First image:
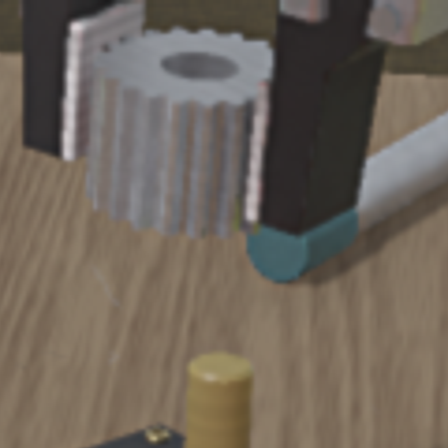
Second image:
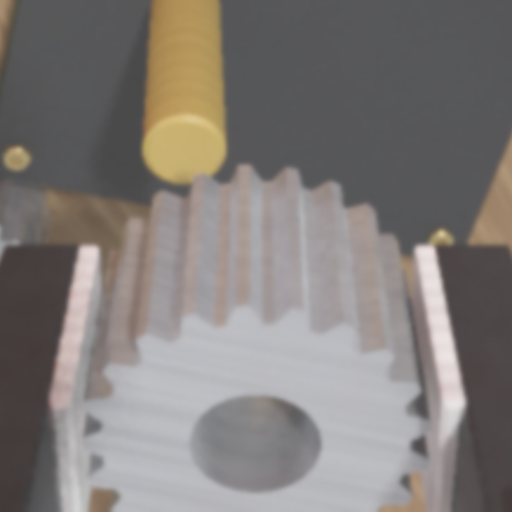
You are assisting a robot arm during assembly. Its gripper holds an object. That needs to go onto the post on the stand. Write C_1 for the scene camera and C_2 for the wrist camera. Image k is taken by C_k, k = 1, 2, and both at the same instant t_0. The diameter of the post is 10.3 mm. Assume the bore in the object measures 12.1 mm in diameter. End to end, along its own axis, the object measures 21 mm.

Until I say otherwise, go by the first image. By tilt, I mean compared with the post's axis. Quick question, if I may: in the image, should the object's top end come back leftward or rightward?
It should come back 3° leftward.
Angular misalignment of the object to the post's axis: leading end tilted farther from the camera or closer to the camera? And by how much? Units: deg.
1 degree farther
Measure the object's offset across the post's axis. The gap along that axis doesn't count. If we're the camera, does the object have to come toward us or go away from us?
toward us
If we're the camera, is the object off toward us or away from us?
away from us
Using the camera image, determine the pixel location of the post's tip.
(221, 364)
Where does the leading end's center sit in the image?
(189, 197)
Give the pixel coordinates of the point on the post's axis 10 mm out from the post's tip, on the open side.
(224, 304)
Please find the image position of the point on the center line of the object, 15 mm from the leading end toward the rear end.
(197, 103)
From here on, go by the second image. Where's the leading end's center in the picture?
(255, 291)
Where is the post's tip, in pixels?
(184, 152)
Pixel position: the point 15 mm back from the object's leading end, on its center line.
(255, 397)
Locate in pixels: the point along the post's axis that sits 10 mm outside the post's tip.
(184, 201)
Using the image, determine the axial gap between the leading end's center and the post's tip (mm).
25.1
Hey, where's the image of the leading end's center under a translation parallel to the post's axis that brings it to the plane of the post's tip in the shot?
(246, 157)
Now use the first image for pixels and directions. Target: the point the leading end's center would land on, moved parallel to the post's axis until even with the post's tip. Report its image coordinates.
(183, 350)
